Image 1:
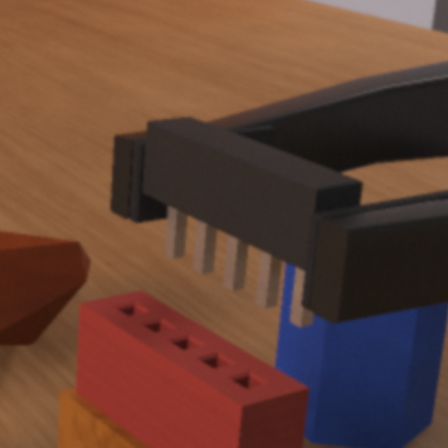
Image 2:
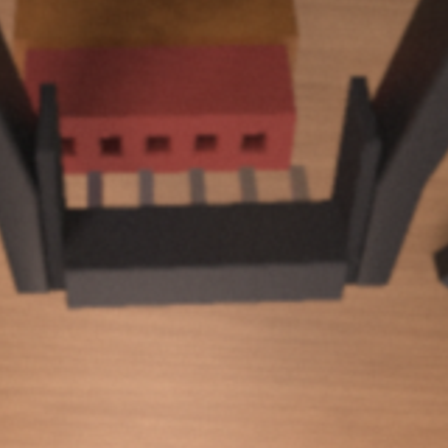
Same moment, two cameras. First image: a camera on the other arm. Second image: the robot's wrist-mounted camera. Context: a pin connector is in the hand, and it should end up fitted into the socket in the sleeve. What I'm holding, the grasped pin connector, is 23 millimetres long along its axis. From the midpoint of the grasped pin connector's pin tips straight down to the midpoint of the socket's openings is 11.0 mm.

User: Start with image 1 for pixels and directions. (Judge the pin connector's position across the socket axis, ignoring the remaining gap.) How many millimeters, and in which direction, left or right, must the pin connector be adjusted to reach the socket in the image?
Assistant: 6.9 mm, left

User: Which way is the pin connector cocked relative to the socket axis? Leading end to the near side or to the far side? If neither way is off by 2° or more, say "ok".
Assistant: ok

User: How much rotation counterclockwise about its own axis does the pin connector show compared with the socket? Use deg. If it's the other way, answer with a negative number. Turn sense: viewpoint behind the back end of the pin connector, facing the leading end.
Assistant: 0

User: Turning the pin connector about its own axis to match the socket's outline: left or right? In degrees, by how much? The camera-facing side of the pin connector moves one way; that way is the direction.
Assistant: 0°

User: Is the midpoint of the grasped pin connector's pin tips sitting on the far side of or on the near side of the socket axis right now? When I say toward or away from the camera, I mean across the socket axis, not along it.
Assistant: near side

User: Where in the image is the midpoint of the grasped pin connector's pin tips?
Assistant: [233, 287]

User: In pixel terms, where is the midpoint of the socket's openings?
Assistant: [186, 342]

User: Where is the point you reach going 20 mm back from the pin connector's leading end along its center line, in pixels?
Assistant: [245, 168]

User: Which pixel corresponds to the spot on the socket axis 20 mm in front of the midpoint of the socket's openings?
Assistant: [195, 228]

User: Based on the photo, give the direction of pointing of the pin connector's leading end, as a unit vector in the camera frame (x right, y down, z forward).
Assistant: [-0.06, 0.94, 0.33]

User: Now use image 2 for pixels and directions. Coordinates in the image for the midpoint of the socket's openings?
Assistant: [158, 145]

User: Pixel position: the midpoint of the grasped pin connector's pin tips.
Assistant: [195, 173]

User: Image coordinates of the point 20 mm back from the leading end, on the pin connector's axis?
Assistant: [204, 270]

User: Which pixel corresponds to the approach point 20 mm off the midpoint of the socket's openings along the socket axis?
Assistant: [162, 234]

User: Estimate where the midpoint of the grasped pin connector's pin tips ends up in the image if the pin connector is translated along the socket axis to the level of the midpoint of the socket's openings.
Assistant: [192, 125]

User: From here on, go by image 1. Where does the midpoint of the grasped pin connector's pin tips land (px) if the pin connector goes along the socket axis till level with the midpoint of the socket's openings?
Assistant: [228, 349]
